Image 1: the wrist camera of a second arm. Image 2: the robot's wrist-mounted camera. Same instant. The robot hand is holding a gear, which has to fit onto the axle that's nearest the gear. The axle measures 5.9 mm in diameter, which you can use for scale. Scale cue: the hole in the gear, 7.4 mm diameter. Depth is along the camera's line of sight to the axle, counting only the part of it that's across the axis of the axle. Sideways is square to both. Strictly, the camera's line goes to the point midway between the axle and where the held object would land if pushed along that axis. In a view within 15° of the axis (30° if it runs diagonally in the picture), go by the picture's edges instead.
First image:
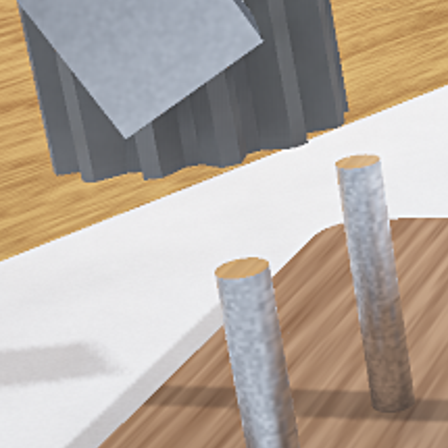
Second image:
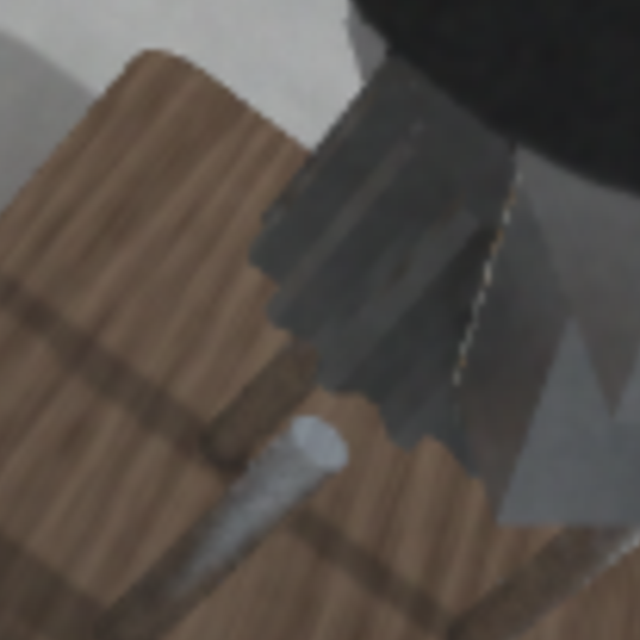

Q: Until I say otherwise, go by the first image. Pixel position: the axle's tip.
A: [241, 268]

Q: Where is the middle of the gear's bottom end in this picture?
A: [201, 138]

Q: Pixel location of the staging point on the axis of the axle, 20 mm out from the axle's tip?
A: [210, 87]

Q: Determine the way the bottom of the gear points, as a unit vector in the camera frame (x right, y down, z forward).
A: [0.17, 0.97, 0.20]

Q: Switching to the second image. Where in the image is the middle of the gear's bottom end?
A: [405, 334]

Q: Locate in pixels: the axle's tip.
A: [319, 442]

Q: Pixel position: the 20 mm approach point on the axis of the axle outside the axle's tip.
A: [461, 302]

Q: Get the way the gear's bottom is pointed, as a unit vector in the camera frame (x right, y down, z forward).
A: [-0.43, 0.71, 0.56]

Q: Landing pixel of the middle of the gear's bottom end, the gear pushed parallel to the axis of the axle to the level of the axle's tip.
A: [303, 435]

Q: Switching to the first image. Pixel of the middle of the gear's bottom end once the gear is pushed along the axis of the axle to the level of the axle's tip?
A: [225, 270]

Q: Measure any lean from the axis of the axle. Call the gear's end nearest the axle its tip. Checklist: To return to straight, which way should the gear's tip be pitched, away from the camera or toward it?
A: The tip should be pitched 4° away from the camera.

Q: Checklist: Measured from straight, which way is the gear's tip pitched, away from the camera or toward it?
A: The tip is pitched 4° toward the camera.

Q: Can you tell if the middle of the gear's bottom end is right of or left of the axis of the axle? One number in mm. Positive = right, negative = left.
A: -1.7

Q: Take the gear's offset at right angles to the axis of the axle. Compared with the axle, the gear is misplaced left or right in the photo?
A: Left
